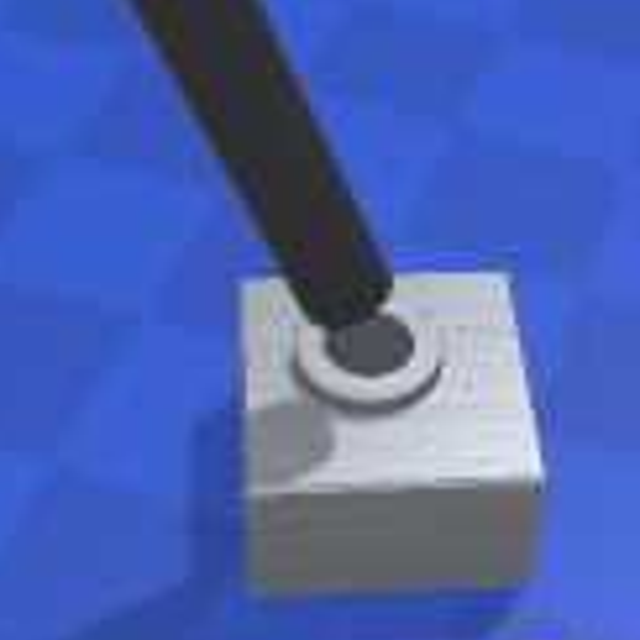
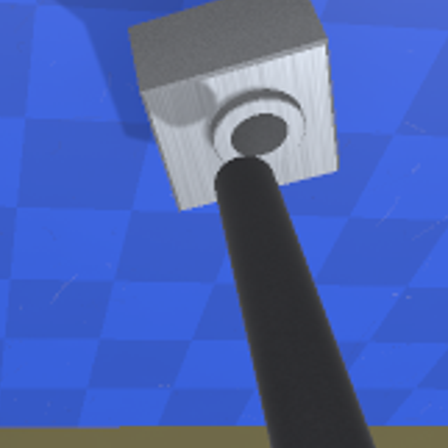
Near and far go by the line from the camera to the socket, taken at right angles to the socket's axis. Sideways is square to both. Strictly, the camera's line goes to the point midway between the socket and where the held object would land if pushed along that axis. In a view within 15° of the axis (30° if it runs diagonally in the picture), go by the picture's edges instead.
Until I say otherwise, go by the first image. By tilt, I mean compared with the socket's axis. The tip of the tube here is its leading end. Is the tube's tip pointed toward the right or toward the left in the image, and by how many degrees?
Toward the right, 20°

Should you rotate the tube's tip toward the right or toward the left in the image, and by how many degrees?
Toward the left, 20°

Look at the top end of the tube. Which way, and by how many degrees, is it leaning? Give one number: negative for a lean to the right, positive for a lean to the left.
+20°

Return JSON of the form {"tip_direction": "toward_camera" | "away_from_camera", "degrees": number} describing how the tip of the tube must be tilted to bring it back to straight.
{"tip_direction": "toward_camera", "degrees": 3}

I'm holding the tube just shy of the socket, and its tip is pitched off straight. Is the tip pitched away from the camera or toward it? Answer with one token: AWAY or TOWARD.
AWAY

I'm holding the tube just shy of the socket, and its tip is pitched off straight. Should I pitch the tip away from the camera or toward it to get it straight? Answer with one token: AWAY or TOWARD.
TOWARD

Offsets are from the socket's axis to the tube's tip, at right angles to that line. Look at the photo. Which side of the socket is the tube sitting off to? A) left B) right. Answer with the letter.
A

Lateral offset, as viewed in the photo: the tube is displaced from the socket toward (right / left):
Left

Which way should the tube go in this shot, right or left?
It should go right.

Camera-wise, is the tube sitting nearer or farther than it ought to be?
nearer
